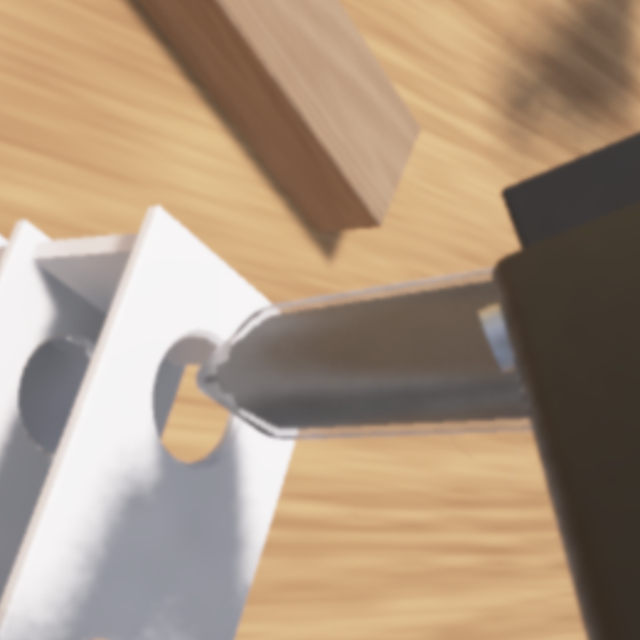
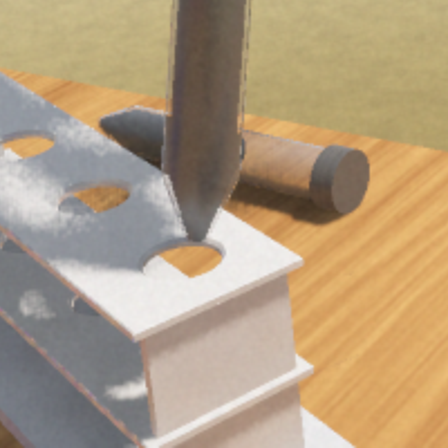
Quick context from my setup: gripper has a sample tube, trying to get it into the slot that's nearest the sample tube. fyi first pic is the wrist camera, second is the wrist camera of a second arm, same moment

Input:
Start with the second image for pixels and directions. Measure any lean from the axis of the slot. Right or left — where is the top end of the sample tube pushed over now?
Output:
It is pushed over to the right.

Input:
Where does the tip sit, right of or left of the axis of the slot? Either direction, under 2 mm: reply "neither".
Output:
Right

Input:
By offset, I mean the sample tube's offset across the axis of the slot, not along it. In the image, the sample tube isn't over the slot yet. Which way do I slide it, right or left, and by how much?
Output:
Left, 4 mm

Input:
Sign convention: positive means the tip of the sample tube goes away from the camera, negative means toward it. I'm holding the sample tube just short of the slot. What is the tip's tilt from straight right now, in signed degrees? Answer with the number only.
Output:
-6.9

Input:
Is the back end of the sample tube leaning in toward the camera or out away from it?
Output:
away
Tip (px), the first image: (208, 379)
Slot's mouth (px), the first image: (200, 399)
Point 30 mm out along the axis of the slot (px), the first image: (367, 403)
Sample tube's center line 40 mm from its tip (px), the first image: (406, 359)
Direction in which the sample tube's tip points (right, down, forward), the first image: [-0.62, 0.10, 0.78]
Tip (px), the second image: (196, 242)
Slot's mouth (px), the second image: (182, 257)
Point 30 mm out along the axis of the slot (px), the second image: (167, 142)
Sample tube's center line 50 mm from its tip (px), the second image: (209, 37)
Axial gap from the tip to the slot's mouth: 4 mm
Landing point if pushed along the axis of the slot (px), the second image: (197, 255)
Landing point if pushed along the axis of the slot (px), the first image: (190, 379)

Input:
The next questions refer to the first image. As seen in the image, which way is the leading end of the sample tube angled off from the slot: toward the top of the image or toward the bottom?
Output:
bottom
